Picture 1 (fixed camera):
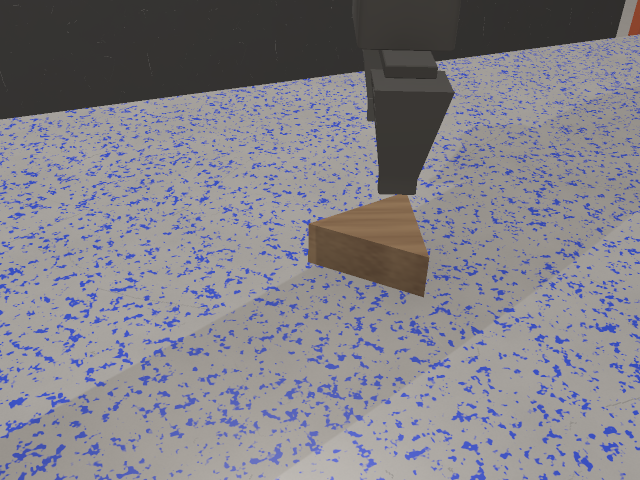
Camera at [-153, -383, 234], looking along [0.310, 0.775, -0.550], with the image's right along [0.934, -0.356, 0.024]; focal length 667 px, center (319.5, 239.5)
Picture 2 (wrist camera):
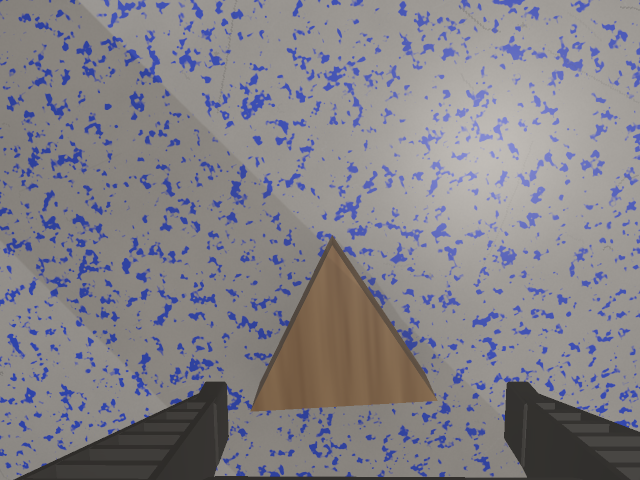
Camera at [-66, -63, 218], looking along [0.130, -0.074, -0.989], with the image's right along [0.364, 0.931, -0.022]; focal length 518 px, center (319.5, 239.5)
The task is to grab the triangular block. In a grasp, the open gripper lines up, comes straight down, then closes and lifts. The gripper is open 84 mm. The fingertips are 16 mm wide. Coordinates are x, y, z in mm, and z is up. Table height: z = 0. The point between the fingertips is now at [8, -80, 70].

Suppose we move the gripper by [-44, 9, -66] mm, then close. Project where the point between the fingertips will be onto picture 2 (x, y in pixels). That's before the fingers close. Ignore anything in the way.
[338, 234]

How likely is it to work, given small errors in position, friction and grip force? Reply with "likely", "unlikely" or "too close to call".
too close to call
